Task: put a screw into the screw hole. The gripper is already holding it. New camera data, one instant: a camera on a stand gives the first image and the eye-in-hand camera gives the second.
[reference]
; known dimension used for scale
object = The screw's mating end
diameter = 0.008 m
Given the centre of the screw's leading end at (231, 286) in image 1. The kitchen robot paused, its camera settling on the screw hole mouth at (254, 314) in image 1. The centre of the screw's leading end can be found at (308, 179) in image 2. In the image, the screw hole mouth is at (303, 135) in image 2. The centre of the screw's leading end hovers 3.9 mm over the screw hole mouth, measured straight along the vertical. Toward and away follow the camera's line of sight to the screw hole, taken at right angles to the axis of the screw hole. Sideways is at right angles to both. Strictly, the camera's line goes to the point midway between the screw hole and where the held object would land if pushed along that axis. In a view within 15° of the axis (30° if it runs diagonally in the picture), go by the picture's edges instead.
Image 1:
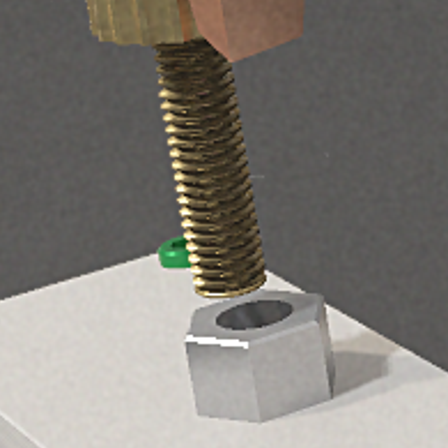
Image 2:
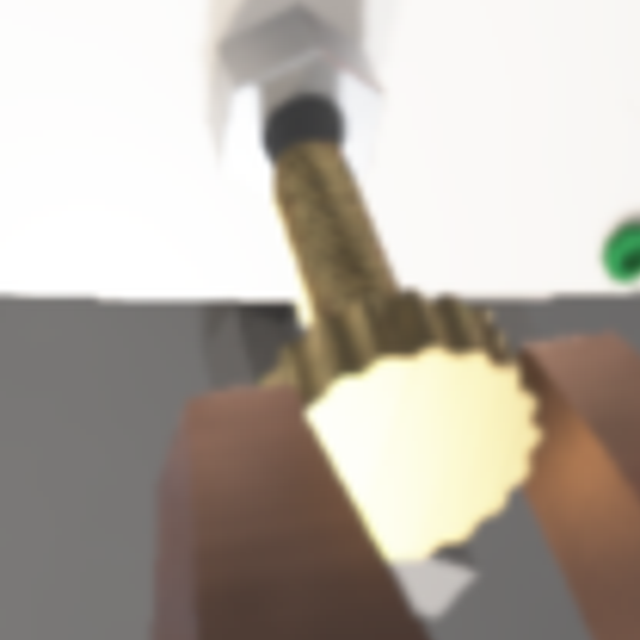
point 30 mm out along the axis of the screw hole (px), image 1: (209, 42)
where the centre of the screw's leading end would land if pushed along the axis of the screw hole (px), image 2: (299, 155)

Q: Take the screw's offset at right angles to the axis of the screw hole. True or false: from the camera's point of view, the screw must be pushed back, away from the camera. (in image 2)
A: False

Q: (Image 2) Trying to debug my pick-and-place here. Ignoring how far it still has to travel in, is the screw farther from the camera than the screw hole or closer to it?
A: Farther
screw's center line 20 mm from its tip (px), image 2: (357, 319)
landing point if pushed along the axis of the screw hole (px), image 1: (236, 320)
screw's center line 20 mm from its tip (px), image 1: (200, 104)
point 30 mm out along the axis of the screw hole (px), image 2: (381, 347)
